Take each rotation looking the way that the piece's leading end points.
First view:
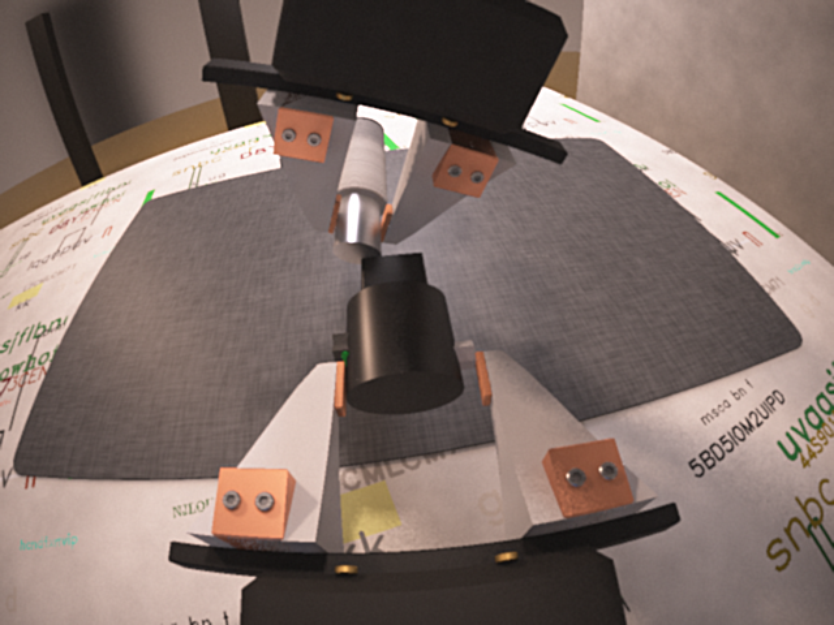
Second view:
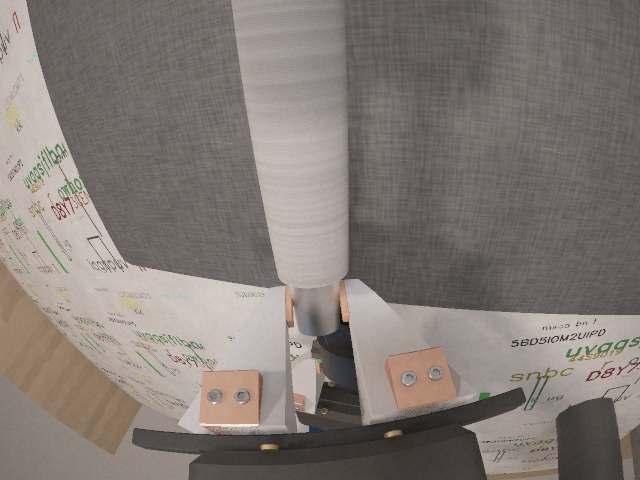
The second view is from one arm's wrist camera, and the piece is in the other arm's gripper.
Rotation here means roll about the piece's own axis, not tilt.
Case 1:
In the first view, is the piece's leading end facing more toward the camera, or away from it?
away
